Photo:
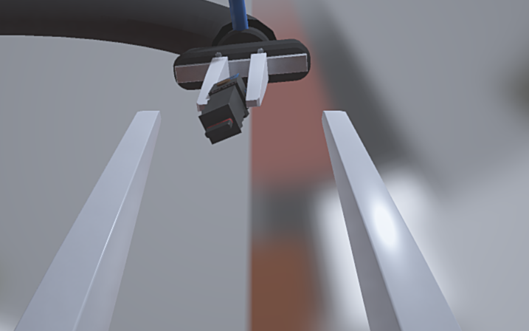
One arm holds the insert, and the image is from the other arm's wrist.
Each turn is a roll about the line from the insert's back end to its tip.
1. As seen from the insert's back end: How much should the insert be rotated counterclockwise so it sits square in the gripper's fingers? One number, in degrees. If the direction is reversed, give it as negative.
+18
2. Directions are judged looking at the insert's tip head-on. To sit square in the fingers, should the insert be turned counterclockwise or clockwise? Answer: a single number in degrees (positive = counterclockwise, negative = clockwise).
-18
